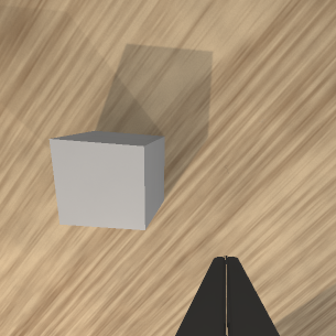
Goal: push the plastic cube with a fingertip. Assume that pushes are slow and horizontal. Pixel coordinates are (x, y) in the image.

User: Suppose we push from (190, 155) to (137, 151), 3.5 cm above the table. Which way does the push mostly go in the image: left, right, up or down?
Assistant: left

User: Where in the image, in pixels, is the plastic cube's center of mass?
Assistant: (117, 175)

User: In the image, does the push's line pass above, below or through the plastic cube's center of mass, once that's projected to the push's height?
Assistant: Above it

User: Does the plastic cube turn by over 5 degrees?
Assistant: Yes.
